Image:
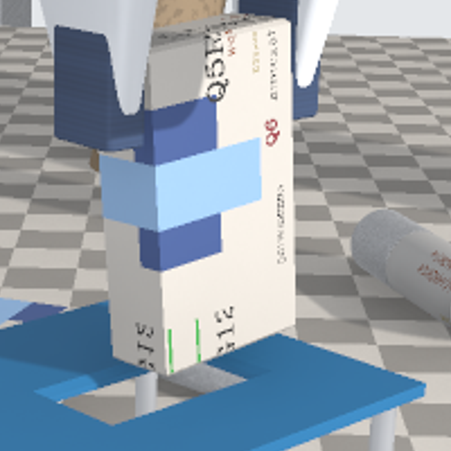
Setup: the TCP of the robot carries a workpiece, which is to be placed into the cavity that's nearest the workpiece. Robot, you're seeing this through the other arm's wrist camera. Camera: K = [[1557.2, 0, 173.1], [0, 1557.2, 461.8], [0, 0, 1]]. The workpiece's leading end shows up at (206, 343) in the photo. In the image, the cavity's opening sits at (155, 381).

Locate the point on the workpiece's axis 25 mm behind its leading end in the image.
(201, 223)
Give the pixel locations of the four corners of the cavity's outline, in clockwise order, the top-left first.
(47, 391), (192, 346), (258, 370), (112, 419)
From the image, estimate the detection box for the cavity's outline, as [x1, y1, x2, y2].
[47, 346, 258, 419]
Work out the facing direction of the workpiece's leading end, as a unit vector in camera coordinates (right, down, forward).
[0.05, 0.91, 0.42]
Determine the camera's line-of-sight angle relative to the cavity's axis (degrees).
69
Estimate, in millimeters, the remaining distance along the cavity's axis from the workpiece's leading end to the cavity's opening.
3.4 mm
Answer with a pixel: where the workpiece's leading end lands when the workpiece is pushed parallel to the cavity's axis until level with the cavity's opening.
(205, 359)
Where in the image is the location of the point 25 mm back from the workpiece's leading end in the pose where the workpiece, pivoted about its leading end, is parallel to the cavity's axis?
(210, 222)
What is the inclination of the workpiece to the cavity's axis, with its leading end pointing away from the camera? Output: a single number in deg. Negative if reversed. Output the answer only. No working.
1
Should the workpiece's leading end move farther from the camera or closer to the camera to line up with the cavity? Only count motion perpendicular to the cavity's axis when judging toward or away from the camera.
closer
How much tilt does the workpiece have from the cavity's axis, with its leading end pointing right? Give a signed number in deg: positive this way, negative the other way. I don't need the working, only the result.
4
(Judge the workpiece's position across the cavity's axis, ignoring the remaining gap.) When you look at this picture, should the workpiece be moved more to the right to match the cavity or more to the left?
left
